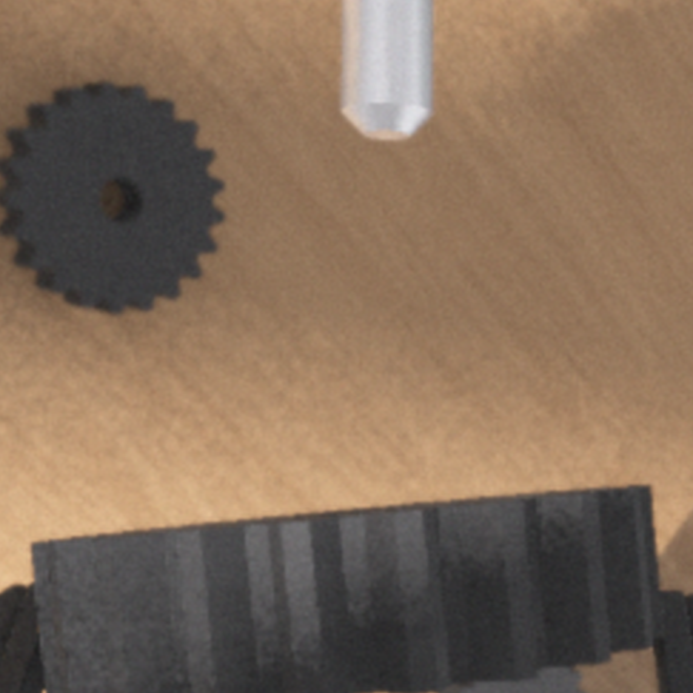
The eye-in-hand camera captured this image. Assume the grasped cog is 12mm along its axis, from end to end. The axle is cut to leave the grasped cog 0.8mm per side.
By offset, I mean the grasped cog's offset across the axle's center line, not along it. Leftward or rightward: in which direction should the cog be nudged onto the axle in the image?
Rightward

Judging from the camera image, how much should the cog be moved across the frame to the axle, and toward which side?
3.1 mm toward the right

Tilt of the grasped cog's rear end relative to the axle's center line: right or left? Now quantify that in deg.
right, 6 degrees

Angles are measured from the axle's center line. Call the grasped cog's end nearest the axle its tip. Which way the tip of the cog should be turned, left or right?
It should be turned to the right.

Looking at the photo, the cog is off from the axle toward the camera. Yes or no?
Yes

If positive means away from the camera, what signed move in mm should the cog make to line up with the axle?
+15.2 mm

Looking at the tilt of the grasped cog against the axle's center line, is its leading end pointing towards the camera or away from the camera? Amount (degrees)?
away, 3 degrees

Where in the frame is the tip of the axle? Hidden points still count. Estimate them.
[387, 134]

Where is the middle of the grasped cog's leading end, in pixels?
[347, 512]

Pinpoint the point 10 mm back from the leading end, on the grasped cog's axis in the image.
[358, 635]

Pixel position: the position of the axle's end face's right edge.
[411, 135]

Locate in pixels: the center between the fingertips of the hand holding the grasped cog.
[359, 602]

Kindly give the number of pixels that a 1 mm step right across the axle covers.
11.3

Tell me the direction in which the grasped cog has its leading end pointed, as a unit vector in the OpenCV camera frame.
[-0.09, -0.99, -0.05]

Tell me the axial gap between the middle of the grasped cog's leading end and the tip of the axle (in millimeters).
32.8 mm

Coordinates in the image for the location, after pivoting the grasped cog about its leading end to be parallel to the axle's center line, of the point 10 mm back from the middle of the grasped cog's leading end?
[346, 635]

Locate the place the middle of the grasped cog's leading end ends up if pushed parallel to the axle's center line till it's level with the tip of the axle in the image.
[349, 96]

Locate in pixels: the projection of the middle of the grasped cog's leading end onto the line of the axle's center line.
[384, 502]

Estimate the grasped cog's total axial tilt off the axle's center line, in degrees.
7 degrees

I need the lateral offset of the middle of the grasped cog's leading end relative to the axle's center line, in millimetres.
15.5 mm
